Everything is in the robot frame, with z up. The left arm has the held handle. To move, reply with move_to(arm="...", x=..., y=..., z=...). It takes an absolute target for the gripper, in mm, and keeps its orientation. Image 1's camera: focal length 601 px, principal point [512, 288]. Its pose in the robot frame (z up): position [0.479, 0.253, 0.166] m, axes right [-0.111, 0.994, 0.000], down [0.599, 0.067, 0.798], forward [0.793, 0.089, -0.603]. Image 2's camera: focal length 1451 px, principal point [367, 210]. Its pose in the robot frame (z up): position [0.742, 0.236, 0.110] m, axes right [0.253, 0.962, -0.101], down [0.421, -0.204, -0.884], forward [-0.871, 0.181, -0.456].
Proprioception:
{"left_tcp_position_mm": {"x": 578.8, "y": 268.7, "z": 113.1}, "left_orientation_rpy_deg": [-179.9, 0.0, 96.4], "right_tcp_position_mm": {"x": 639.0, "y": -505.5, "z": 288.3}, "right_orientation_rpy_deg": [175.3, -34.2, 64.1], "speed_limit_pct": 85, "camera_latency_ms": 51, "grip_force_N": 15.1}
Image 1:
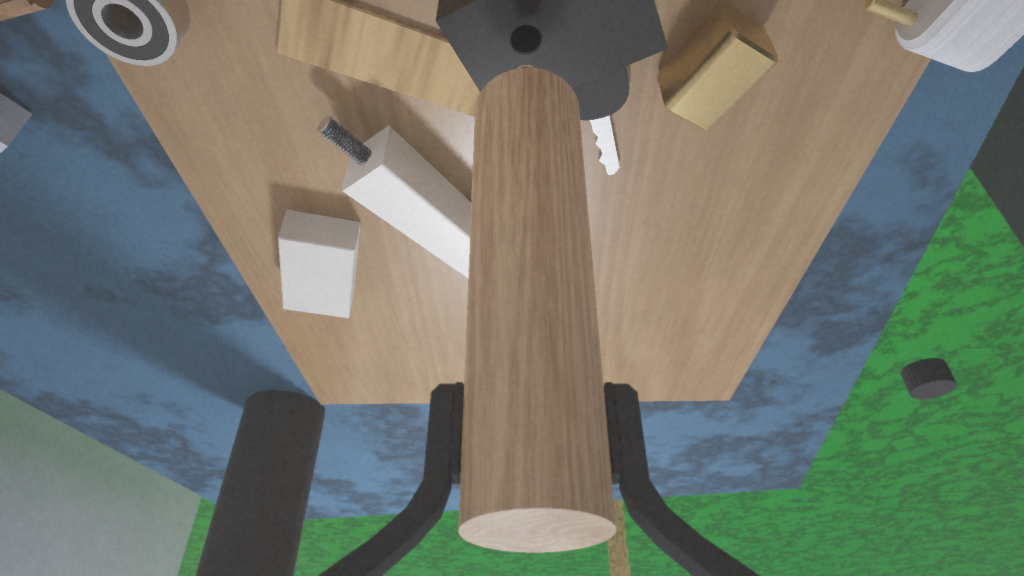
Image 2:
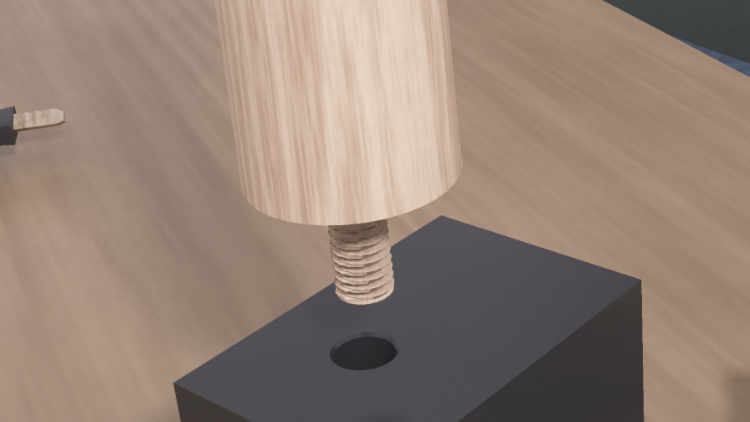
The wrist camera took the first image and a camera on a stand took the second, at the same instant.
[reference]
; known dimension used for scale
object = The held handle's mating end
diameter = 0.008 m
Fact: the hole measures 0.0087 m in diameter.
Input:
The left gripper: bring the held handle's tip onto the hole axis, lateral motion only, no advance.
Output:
move_to(arm="left", x=574.6, y=268.4, z=113.1)
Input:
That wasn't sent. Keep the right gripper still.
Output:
move_to(arm="right", x=639.0, y=-505.5, z=288.3)
